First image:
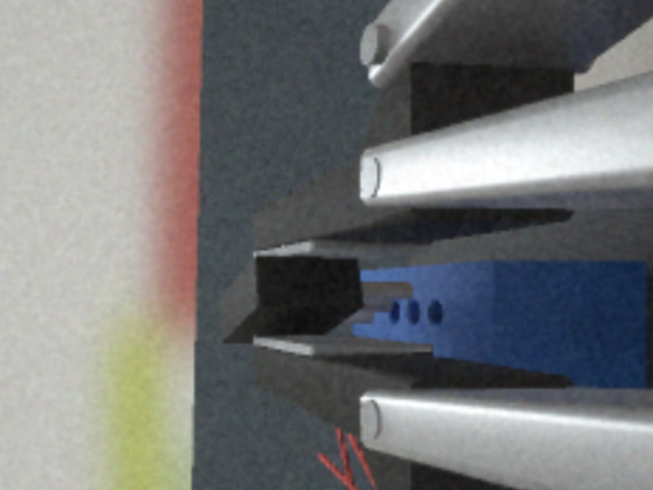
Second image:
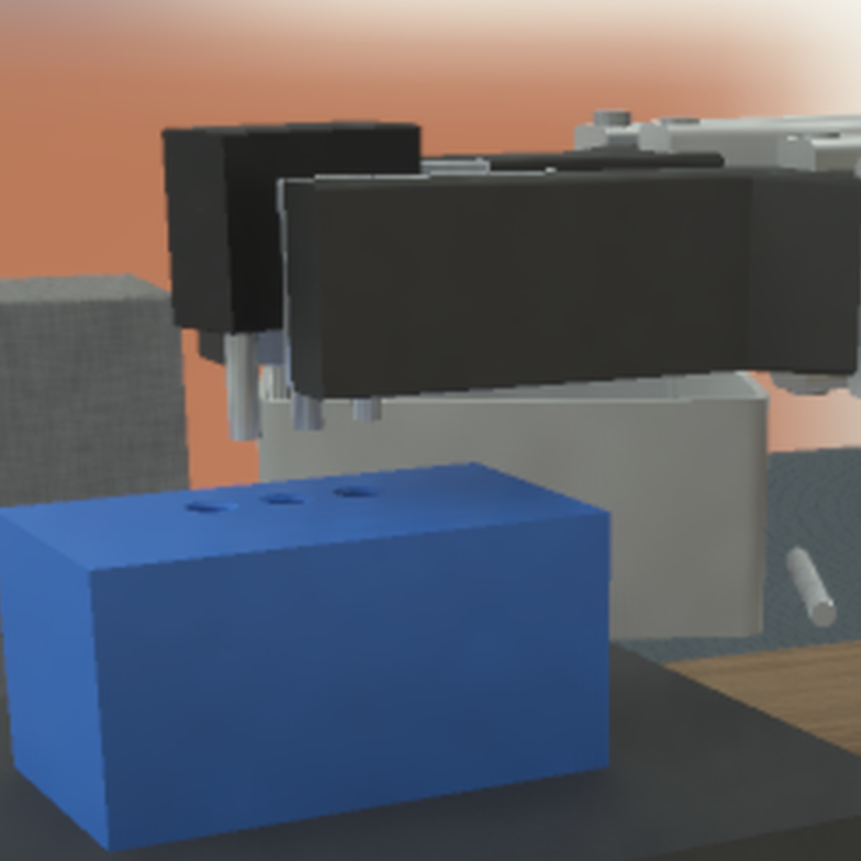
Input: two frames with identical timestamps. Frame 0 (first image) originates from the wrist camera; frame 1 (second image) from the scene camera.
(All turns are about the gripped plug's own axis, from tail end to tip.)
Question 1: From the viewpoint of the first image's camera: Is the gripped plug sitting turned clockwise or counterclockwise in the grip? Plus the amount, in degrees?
18° counterclockwise
